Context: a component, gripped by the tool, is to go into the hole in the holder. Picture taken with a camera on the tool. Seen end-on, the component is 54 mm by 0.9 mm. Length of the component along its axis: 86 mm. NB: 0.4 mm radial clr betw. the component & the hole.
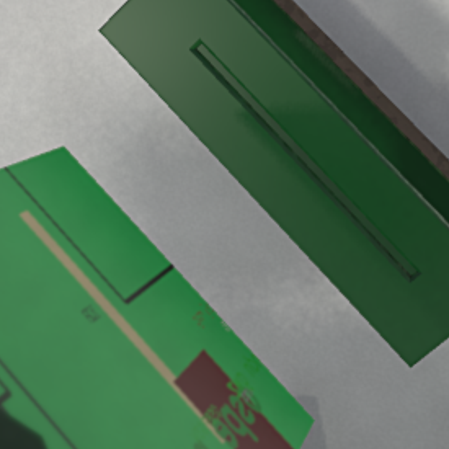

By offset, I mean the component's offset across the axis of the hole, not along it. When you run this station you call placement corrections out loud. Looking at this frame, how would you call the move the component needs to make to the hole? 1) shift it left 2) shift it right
2
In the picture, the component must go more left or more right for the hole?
More right
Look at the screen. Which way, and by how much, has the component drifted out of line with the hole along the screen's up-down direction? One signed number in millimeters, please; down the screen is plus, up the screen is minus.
+12.9 mm
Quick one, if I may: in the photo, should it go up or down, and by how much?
Up, 12.9 mm
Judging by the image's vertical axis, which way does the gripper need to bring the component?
Up
